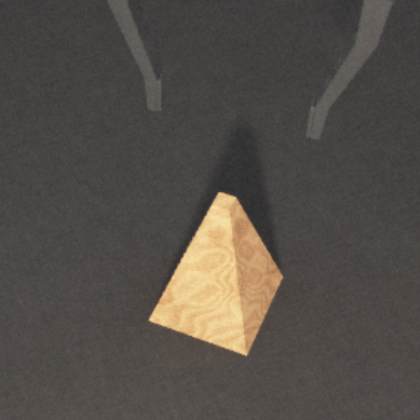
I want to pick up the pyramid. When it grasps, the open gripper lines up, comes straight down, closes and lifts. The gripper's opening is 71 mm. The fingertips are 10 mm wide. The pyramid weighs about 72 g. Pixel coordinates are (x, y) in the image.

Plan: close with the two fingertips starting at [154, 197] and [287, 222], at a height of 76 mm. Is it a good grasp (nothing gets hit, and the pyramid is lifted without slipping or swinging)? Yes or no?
Yes
